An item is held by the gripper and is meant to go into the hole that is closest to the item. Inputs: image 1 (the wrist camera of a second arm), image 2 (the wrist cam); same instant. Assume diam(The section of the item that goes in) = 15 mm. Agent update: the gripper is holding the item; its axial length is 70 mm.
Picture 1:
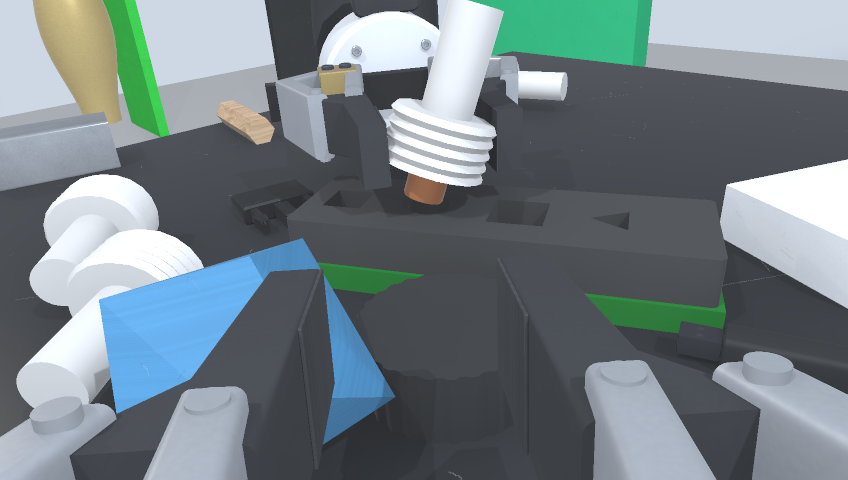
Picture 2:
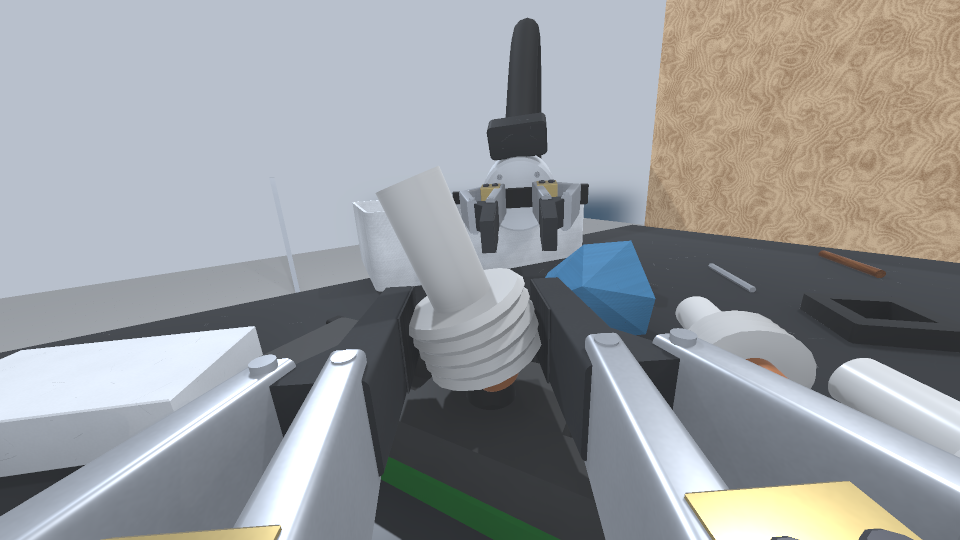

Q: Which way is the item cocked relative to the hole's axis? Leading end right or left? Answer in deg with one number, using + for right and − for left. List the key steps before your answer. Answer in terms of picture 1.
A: Leading end at (422, 197)
50 mm back along its center line: (460, 63)
If it were straight, that would be at (414, 60)
The difference has a component of 46.4 px right
At about 2.92 px/mm, that's 46.4 / 2.92 = 15.9 mm
Its top leans asin(15.9 / 50) = 19° that way, so its leading end points left
Final answer: -19
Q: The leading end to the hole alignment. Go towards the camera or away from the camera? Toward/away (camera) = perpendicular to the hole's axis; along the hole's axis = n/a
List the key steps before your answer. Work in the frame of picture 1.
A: Picture 1: leading end at (422, 197), hole at (430, 205)
Picture 2: leading end at (498, 376), hole at (491, 392)
Let g be the gap along the axis, d the offset away from picture 1's camera, and s the offset to the right in picture 1
s ≈ -2.5 mm
In picture 1 it looks 3.2 mm out along the axis: 0.92 g + 0.4 d = 3.2
In picture 2 it looks 5.2 mm out along the axis: 0.79 g - 0.6 d + 0.09 s = 5.2
Solving: g = 4.7 mm, d = -2.8 mm
Final answer: Away
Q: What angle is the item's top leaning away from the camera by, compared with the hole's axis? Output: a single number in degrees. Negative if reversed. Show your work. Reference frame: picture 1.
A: If it were straight, the item would be seen about 67° from end-on
It's seen about 74° from end-on
Its top leans 74 - 67 = 7° away from the camera, so its leading end points towards the camera
Final answer: 7
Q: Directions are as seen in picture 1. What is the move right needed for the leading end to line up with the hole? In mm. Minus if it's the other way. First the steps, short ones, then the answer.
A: Leading end at (422, 197), hole at (430, 205)
Gap along the axis ≈ 4.7 mm
Pushed straight in, it lands at (423, 208)
Its miss has a component of 6.7 px left
Scale that way ≈ 2.62 px/mm
Offset = 6.7 / 2.62 = 2.6 mm
Final answer: 2.6
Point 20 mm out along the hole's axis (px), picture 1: (427, 155)
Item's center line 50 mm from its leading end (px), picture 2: (438, 245)
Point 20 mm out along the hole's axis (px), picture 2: (488, 339)
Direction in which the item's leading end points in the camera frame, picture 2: [0.38, 0.87, 0.32]
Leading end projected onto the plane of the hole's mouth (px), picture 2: (499, 387)
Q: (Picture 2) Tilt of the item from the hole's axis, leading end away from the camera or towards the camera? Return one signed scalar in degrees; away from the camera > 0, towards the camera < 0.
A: 3
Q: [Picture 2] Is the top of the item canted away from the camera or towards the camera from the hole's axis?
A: Towards
